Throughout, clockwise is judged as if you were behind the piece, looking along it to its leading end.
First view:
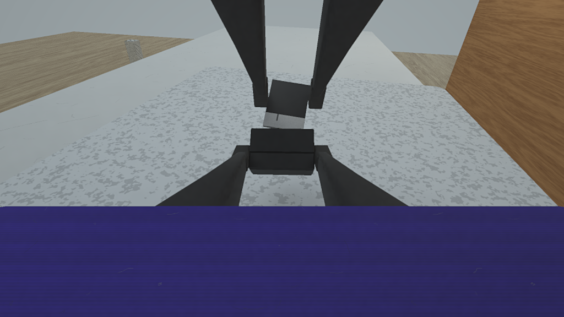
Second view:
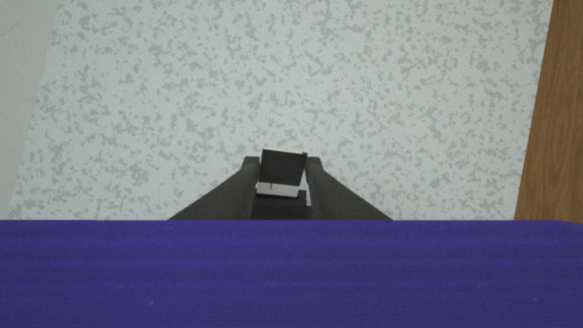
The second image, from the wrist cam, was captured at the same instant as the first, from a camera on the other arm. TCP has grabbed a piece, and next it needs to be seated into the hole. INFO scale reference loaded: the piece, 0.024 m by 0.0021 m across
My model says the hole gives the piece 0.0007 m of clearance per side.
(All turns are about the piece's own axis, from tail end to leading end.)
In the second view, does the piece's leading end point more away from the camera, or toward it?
away
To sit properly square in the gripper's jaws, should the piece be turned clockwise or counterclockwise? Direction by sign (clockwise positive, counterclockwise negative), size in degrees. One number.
0
